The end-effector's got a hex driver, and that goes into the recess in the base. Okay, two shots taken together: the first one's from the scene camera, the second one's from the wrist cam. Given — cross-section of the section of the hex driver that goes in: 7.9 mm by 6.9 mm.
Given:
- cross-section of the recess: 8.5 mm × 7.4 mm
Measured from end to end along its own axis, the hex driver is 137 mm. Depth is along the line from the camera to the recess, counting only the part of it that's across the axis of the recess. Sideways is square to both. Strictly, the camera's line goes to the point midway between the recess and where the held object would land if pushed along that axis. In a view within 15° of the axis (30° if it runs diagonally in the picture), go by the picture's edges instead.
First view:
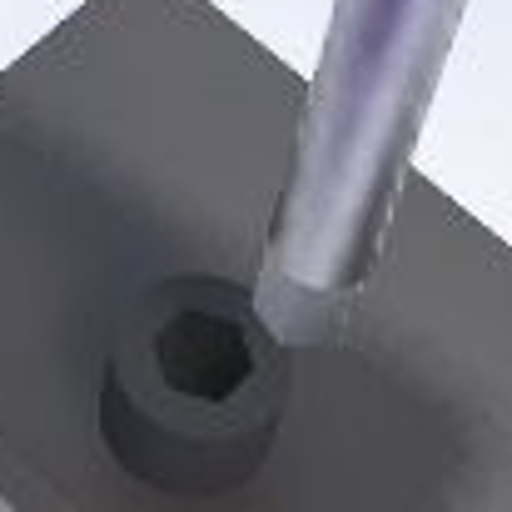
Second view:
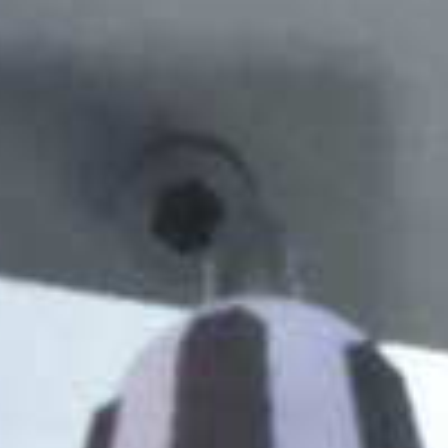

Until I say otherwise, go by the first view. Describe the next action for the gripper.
Turn the hex driver 17 degrees clockwise, as seen from its back end. Move the hex driver 6.2 mm left and 1.4 mm to the far side. Then guide it straight in.
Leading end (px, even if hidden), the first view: (302,307)
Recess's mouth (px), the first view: (202,354)
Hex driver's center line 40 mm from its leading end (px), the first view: (398,6)
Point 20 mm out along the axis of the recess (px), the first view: (237,227)
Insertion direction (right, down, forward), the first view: [0.00, 0.62, 0.78]
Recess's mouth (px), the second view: (188,217)
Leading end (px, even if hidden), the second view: (250,242)
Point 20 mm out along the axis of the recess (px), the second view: (184,258)
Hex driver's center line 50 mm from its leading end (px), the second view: (255,374)
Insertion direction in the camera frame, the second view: [-0.05, -0.21, 0.98]
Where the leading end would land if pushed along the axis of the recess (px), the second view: (249,213)
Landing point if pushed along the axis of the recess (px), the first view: (274,395)
